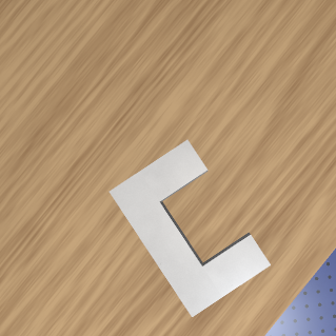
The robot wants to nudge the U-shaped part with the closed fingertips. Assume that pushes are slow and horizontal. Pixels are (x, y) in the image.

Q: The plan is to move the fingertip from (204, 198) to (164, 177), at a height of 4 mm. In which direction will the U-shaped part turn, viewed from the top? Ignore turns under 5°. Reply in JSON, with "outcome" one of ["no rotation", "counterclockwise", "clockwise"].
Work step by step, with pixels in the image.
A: In the image, it goes mostly left.
The center of mass is at (183, 231).
The push's line passes above the center of mass.
Pushing left, above the center of mass, turns it counterclockwise.
Answer: {"outcome": "counterclockwise"}
